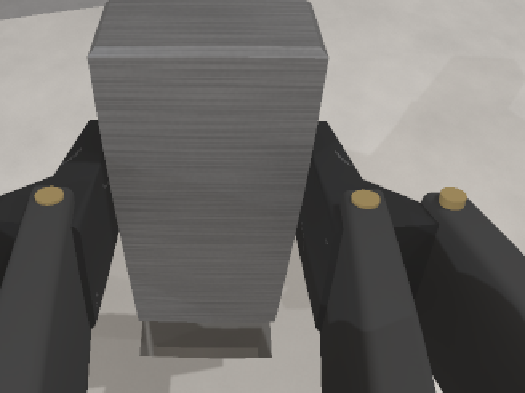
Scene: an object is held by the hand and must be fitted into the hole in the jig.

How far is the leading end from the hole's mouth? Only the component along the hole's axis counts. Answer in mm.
24.4 mm

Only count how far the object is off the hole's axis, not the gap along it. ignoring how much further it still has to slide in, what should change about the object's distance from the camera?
make it farther

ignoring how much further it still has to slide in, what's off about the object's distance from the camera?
it's too close

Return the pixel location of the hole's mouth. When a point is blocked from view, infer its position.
(206, 327)

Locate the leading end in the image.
(207, 297)

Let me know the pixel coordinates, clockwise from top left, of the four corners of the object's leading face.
(148, 273), (266, 274), (269, 320), (143, 319)

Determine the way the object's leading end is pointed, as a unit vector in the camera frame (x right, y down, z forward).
[0.01, 0.78, 0.63]

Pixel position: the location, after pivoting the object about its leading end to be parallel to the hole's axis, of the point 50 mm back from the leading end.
(208, 183)

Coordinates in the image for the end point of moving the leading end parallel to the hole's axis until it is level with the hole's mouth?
(206, 332)

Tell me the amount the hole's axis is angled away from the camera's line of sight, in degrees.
26°

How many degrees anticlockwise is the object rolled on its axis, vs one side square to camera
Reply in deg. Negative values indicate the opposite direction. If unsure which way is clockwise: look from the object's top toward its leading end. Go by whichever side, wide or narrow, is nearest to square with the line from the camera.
0

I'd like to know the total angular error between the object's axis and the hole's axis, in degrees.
0°
